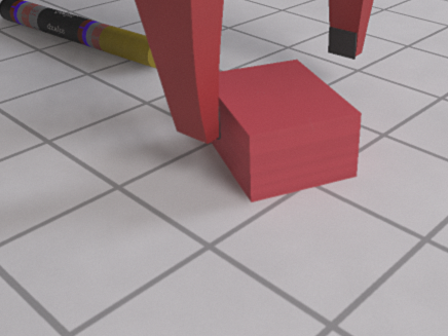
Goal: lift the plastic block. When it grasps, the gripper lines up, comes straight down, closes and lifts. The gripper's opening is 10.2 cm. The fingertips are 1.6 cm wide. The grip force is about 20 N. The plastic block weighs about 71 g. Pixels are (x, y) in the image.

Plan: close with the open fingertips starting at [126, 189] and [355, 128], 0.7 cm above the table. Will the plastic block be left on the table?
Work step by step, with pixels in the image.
Way in: clear.
The fingers overlap it by 2.2 cm from their tips.
Width at the pads: 4.6 cm
Once gripped, the pads press on it head-on.
Weight: about 71 g
Center of mass: [276, 123], 0.7 cm horizontally from the middle of where it's gripped
The pads can hold that.
Answer: No
